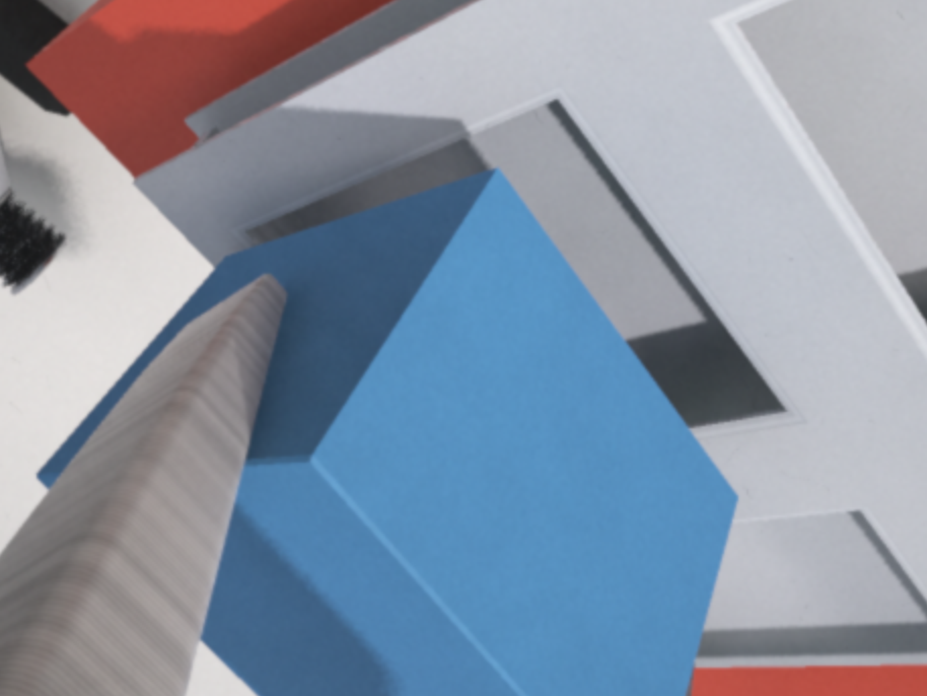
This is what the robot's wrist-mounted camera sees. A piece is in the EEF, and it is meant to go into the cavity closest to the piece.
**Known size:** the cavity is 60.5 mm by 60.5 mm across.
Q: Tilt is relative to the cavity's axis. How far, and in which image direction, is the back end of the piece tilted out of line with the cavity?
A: 8° to the left
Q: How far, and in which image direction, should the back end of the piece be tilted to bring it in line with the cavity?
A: 8° to the right
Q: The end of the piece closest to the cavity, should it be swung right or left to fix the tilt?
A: It should be swung left.
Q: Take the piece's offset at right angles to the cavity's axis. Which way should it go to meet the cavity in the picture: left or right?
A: Right
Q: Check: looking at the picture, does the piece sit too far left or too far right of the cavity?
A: Too far left
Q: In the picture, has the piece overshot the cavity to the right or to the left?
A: It has overshot to the left.
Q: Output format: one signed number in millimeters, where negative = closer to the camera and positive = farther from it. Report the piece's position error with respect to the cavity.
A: 4.3
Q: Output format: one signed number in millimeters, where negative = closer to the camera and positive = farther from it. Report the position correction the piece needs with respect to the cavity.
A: -4.3
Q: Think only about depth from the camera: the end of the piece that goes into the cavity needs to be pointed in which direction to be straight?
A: Away from the camera
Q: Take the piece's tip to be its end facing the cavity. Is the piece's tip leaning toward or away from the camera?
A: It's leaning toward the camera.
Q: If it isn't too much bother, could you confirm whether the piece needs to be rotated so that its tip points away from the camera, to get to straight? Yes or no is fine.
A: Yes
